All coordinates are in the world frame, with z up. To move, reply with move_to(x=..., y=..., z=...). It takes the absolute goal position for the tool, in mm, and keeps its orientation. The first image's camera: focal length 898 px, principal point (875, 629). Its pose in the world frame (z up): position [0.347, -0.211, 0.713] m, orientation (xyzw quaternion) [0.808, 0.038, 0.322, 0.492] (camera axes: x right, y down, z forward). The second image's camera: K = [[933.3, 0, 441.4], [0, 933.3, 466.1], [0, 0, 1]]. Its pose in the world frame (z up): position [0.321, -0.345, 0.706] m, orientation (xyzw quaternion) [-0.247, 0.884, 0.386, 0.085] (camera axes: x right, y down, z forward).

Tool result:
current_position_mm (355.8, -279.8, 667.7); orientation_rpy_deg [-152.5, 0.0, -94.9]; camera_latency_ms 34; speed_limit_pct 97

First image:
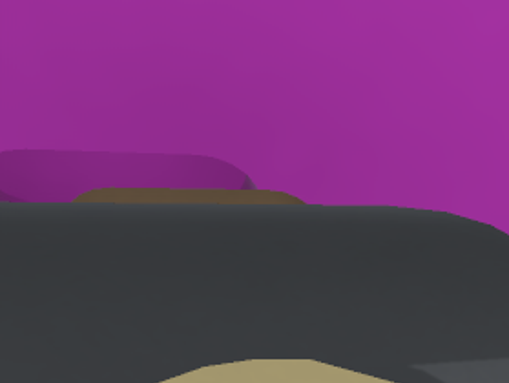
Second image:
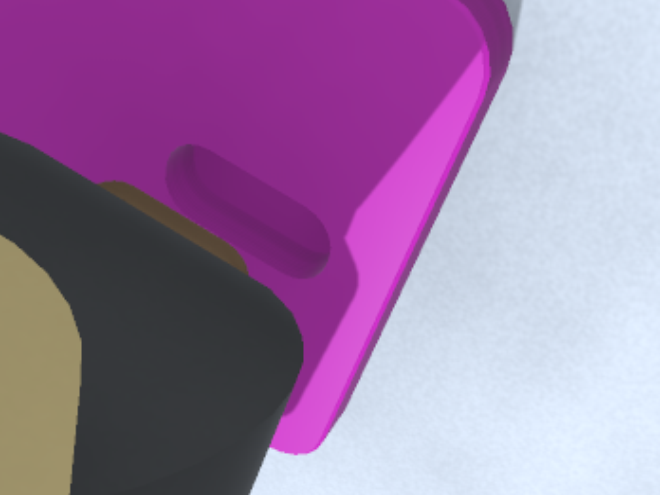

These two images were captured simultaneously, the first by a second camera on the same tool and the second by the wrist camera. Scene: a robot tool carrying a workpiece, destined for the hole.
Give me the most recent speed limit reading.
97%
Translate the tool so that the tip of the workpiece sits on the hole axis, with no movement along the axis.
move_to(x=351.4, y=-282.5, z=667.7)
